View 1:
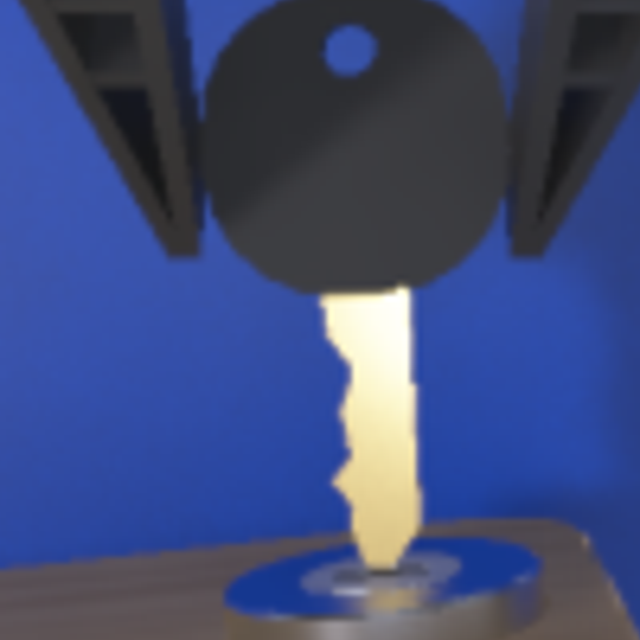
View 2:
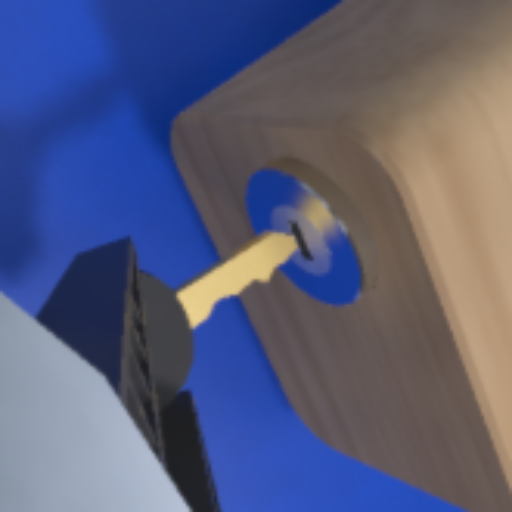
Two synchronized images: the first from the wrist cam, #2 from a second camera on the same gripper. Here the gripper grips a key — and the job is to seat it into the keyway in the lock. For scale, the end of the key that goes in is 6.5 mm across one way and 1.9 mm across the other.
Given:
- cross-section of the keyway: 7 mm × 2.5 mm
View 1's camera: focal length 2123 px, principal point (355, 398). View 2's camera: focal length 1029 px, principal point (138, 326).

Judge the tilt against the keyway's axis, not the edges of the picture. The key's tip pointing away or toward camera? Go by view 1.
toward
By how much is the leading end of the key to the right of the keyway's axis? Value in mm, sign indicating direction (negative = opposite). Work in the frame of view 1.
0.0
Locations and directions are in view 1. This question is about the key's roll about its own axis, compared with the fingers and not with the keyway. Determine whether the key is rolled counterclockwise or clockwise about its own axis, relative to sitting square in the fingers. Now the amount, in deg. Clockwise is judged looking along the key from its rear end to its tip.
clockwise, 2.8 degrees
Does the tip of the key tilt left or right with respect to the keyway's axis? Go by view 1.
left
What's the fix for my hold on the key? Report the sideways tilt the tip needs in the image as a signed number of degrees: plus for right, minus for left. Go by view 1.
2.8°
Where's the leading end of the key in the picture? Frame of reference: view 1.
(380, 564)
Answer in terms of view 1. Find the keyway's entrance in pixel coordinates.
(381, 573)
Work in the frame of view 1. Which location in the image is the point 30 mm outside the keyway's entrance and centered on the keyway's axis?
(338, 184)
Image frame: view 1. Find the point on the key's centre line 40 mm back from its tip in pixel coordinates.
(349, 48)
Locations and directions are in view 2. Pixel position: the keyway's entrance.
(300, 240)
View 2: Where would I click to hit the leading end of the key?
(292, 240)
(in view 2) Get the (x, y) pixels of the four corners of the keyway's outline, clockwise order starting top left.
(287, 220), (297, 222), (314, 260), (303, 258)
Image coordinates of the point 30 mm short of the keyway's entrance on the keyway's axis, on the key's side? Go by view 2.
(151, 356)
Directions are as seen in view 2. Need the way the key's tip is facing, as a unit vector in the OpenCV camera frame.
[0.82, -0.52, 0.25]
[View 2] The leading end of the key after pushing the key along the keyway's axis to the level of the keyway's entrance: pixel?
(293, 239)
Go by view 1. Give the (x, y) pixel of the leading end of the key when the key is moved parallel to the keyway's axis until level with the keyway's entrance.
(380, 568)
